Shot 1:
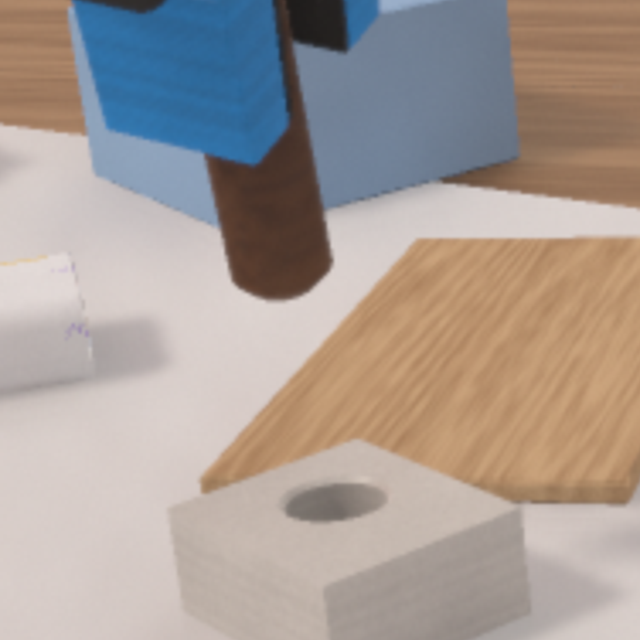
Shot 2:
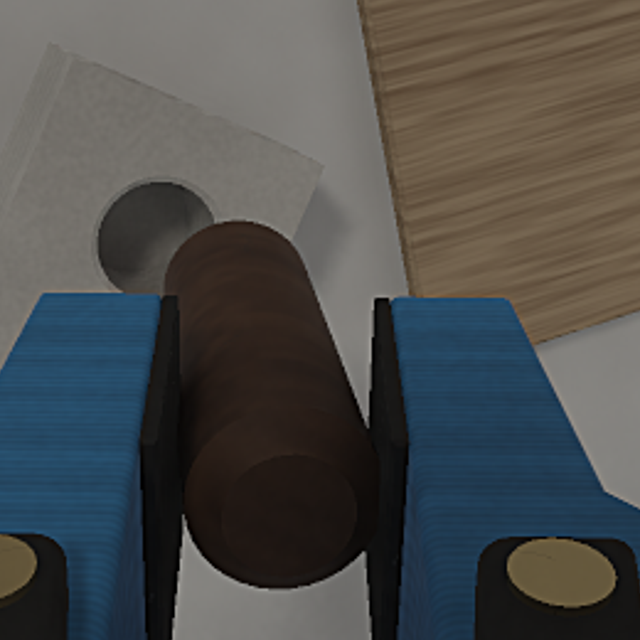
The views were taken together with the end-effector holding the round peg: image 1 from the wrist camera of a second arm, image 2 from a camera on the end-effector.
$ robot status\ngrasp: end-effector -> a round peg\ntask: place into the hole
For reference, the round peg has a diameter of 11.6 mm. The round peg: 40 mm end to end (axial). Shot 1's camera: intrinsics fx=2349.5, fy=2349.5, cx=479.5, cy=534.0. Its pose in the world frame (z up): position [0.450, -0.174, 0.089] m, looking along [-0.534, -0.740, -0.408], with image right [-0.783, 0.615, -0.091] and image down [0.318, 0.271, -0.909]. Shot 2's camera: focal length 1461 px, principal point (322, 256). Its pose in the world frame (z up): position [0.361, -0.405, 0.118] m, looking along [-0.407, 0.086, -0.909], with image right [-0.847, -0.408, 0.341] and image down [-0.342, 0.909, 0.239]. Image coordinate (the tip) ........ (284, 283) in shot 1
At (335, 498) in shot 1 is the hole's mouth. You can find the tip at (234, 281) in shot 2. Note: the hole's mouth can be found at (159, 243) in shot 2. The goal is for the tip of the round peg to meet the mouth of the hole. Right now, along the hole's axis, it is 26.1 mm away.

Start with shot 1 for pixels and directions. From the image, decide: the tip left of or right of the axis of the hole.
left

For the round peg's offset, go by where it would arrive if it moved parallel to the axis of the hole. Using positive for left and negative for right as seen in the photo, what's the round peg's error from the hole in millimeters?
+2.6 mm

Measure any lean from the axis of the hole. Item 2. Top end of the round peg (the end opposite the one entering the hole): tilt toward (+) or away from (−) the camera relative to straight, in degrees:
12°

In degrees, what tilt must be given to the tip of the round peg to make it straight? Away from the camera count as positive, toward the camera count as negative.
-12°

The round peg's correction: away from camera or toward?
Toward the camera.

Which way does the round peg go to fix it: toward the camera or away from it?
Toward the camera, 1.5 mm.

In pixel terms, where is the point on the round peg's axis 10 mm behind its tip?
(269, 205)

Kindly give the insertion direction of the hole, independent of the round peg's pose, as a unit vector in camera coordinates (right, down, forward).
[0.09, 0.91, 0.41]

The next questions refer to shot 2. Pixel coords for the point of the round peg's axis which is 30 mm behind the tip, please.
(272, 442)

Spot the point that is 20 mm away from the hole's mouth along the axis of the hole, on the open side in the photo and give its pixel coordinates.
(215, 297)

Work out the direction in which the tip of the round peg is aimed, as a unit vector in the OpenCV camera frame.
[-0.13, -0.31, 0.94]

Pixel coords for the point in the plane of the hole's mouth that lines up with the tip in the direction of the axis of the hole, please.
(157, 213)

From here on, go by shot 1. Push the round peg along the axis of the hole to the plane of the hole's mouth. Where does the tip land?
(312, 496)

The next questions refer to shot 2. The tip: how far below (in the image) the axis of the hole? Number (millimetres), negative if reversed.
-3.0

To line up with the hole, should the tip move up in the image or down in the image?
down
